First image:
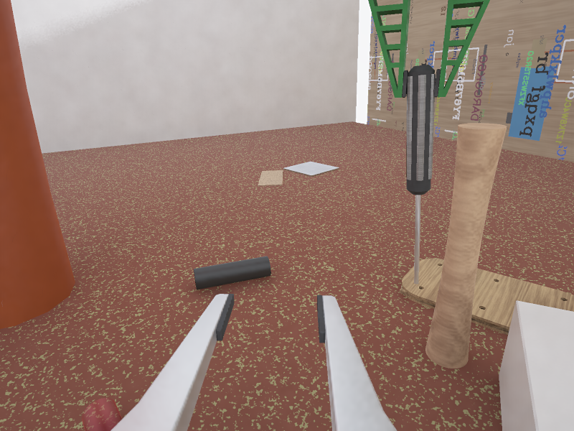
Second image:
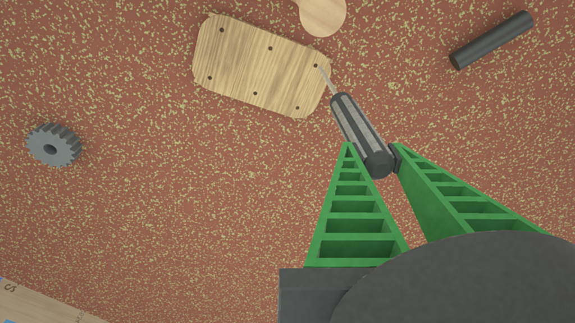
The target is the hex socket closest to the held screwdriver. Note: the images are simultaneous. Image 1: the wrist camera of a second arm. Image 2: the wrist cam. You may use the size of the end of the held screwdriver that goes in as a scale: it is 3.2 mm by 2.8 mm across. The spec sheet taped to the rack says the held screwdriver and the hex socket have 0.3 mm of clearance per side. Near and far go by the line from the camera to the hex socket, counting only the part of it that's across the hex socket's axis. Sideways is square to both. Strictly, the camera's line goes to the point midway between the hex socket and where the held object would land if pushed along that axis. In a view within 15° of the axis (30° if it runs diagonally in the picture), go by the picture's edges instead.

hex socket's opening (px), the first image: (421, 287)
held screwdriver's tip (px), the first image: (416, 283)
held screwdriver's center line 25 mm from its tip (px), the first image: (417, 249)
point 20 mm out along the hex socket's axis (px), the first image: (424, 261)
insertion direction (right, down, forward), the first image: [0.04, 0.93, 0.37]
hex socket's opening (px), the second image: (315, 65)
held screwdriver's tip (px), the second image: (320, 67)
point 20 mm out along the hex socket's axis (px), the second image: (318, 73)
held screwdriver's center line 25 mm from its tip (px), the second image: (326, 78)
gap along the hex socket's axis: 2 mm
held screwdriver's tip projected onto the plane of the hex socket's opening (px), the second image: (319, 66)
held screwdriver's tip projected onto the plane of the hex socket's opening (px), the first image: (415, 286)
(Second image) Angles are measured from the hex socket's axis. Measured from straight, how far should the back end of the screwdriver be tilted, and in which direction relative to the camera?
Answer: 3°, toward the camera
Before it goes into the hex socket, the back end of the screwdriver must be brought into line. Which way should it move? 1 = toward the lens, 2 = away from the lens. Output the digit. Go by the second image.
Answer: 1
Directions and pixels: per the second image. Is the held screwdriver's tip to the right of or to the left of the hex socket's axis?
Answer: right
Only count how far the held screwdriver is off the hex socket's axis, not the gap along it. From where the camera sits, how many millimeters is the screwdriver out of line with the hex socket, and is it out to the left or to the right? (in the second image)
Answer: 3 mm, to the right
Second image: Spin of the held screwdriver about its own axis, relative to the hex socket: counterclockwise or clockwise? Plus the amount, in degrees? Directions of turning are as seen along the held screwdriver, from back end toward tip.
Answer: Can't tell exactly from this view: somewhere between 2 degrees clockwise and 55 degrees counterclockwise. A closer look or another angle would help.
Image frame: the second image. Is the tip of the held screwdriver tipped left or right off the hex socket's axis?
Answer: left
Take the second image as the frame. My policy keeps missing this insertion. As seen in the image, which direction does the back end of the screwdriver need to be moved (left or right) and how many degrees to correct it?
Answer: Left, 3 degrees
